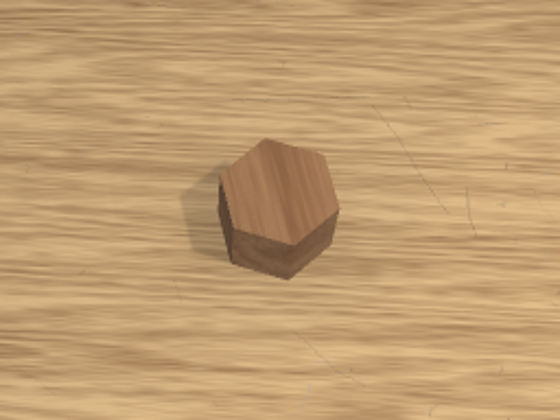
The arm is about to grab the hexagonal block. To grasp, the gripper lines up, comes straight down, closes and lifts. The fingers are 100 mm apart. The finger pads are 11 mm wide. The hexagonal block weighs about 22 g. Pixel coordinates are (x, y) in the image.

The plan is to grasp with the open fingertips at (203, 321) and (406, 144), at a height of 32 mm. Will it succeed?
No
